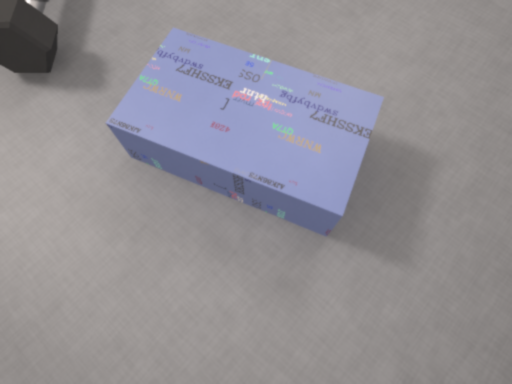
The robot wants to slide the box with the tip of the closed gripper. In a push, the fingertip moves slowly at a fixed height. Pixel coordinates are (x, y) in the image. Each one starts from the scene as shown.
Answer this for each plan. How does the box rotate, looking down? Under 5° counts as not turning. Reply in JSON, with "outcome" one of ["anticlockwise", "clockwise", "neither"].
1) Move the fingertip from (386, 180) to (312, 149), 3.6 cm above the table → {"outcome": "neither"}
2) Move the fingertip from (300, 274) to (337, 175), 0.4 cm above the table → {"outcome": "anticlockwise"}
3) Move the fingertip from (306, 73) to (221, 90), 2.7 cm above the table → {"outcome": "anticlockwise"}
